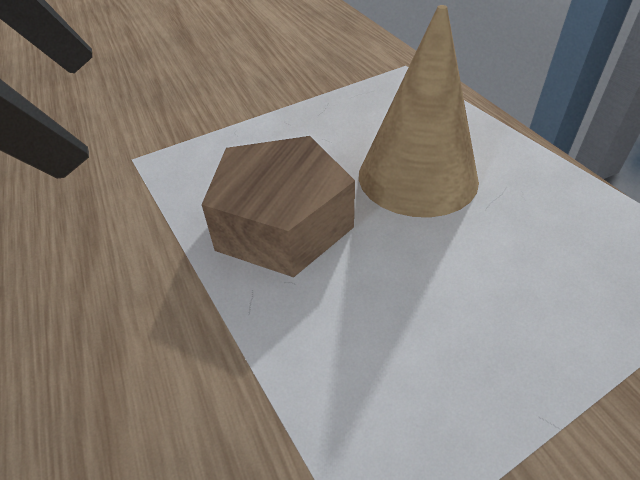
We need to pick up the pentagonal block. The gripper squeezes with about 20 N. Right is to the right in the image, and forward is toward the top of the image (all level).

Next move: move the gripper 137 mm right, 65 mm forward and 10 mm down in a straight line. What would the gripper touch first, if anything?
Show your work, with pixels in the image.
Path of the gripper's tip: (80, 107) to (430, 45)
Height above the table: 90 mm to 80 mm
Nothing is in the way.
Answer: Nothing
